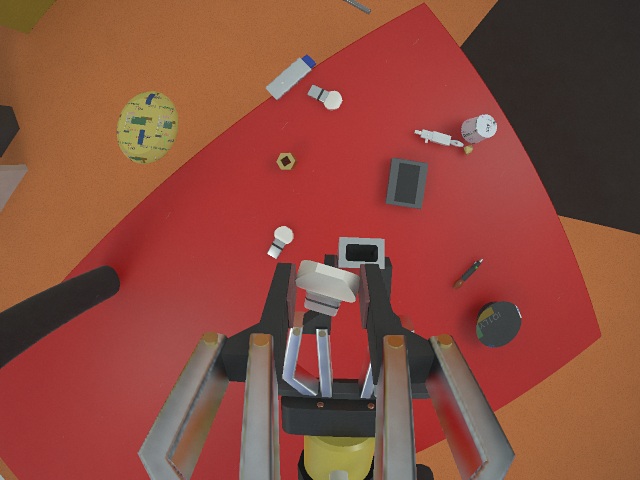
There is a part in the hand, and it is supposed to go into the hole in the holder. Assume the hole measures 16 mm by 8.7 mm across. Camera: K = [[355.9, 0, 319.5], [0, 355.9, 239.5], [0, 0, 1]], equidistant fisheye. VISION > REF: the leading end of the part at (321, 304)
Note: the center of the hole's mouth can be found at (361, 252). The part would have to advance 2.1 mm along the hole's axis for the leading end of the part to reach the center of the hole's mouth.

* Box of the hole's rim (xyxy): [345, 243, 378, 262]
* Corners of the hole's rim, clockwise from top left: (346, 243), (378, 245), (377, 262), (345, 260)
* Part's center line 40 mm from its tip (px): (329, 273)
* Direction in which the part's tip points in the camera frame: [-0.07, 0.45, 0.89]
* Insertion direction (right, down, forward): [0.01, 0.25, 0.97]
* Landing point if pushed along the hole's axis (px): (321, 305)
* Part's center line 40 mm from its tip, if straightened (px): (321, 296)
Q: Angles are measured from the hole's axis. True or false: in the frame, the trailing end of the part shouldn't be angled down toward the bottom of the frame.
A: False
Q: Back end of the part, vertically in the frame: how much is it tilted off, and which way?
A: 12°, up
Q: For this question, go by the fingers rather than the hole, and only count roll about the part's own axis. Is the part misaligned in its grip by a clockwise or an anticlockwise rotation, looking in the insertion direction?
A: Clockwise
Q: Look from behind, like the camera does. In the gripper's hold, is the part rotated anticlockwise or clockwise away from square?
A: It's rotated clockwise by 16 degrees.
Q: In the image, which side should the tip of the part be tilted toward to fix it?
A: Right
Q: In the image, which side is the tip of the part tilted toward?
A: Left
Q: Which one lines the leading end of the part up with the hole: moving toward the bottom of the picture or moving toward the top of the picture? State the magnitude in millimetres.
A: Up, 25.6 mm
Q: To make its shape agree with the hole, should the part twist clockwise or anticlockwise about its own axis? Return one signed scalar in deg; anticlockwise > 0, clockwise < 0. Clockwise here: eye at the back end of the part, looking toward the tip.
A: 14
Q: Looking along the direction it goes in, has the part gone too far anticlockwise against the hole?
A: No
